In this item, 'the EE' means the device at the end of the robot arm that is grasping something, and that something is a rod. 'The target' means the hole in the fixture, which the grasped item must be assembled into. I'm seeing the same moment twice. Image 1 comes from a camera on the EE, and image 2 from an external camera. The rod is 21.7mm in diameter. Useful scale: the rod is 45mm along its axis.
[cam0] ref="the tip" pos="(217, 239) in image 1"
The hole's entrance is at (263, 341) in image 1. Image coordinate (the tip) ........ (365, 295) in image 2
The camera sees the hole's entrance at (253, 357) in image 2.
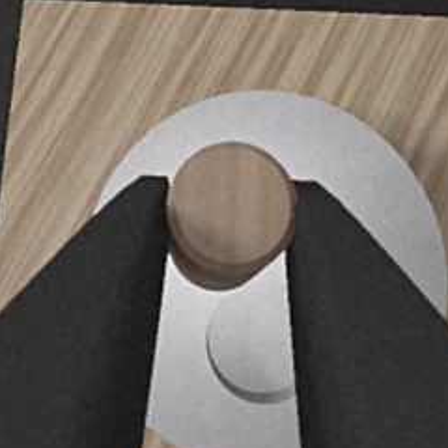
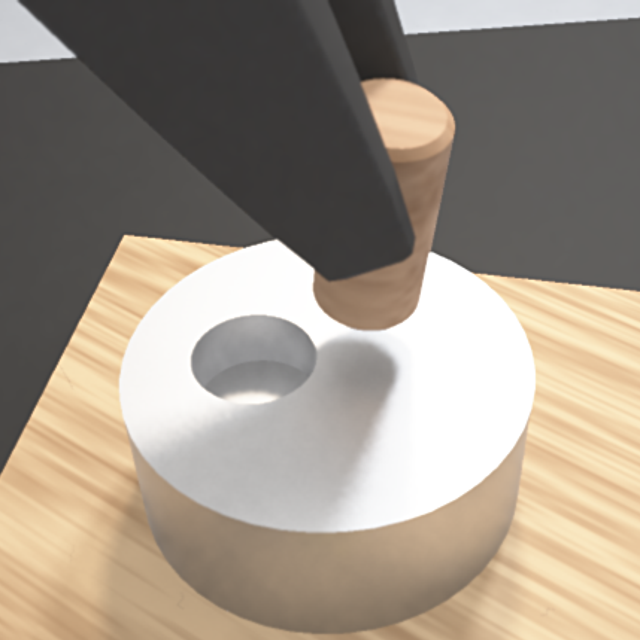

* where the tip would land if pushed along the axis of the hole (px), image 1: (218, 239)

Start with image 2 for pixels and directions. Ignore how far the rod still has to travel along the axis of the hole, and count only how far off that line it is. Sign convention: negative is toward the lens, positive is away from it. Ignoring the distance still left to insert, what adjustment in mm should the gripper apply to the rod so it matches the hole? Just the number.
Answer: -5.6

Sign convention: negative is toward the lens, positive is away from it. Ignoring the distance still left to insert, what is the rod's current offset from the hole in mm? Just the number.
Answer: 5.6
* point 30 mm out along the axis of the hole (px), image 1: (271, 360)

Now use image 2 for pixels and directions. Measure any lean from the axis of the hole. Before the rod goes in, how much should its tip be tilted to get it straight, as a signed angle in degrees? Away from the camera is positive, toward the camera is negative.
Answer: -5°
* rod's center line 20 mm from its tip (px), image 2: (376, 222)
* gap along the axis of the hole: 9.9 mm
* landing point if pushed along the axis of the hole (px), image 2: (366, 331)

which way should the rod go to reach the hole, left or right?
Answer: left
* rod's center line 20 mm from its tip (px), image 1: (223, 226)

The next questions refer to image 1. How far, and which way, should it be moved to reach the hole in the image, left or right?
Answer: 9.9 mm right

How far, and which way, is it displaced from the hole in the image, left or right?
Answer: 9.9 mm left

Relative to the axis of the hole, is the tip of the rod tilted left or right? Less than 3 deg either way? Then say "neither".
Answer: left
